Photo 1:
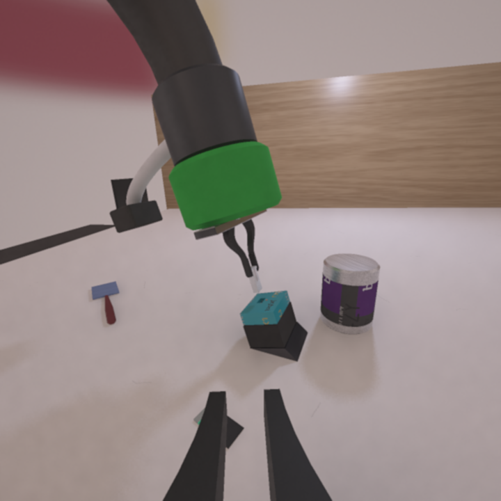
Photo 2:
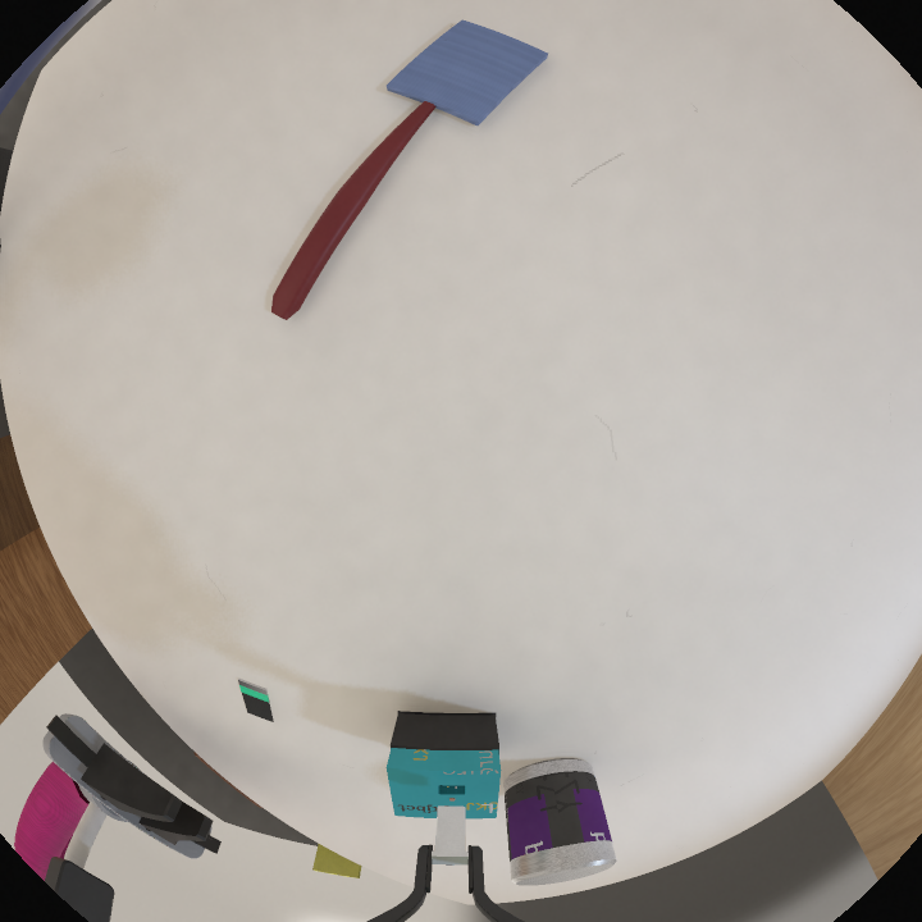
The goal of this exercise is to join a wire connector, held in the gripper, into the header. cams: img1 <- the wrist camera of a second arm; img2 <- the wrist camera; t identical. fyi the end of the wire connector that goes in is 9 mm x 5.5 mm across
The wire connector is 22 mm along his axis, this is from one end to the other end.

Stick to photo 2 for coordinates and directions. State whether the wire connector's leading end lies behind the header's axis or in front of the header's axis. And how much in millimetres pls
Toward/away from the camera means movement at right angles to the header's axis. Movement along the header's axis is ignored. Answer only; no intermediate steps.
0 mm

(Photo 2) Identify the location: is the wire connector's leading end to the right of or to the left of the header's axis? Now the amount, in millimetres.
0 mm
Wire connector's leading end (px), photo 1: (258, 290)
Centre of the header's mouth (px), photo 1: (261, 300)
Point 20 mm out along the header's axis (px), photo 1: (254, 280)
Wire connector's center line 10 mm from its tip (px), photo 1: (254, 280)
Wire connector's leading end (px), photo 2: (451, 810)
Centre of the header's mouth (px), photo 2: (452, 790)
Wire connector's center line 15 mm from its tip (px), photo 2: (450, 843)
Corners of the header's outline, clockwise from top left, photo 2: (438, 785), (465, 785), (465, 794), (438, 794)
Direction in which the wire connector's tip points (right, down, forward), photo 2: [0.00, 0.00, 1.00]
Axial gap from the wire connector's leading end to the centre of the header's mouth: 10 mm
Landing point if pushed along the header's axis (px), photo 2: (452, 790)
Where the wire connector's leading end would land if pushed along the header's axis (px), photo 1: (261, 300)
